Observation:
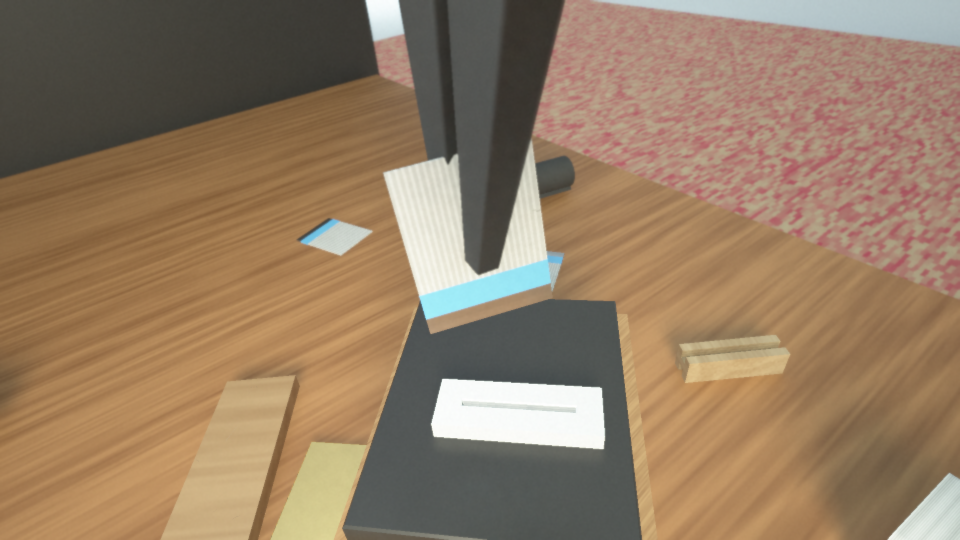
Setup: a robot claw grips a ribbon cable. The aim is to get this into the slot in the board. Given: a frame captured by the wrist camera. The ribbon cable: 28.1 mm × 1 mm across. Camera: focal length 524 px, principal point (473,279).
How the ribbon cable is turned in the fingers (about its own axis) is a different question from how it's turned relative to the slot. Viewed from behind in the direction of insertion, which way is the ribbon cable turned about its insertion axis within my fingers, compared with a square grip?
Clockwise
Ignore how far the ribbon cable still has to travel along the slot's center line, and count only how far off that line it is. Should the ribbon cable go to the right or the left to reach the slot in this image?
The right
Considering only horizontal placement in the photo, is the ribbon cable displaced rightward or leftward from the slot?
It's displaced leftward.
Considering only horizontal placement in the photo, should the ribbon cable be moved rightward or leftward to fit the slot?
It should be moved rightward.
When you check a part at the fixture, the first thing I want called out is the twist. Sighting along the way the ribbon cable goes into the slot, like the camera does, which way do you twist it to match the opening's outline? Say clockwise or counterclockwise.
clockwise
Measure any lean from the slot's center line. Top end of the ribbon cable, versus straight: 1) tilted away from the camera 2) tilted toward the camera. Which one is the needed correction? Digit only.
2
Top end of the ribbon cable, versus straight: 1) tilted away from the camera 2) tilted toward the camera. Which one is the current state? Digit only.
1
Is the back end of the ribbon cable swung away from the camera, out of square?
Yes
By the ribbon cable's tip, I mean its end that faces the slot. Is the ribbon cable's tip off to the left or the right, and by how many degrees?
The right, 6.4°
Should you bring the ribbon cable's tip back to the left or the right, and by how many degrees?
The left, 6.4°
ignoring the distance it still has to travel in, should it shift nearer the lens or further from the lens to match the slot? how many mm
nearer the lens, 1 mm
